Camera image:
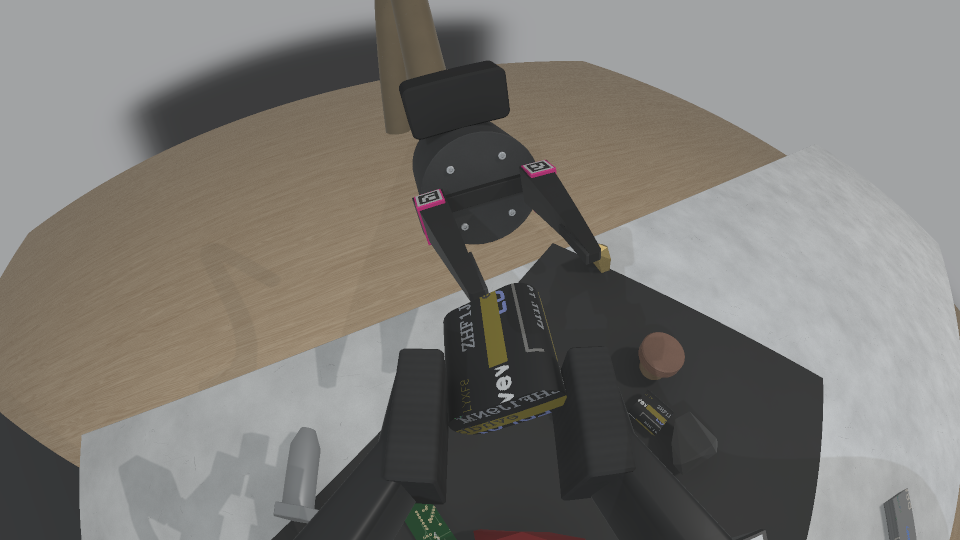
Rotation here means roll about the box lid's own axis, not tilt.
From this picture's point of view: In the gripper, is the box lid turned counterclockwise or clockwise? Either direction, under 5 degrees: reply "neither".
Counterclockwise
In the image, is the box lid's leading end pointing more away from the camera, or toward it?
Away
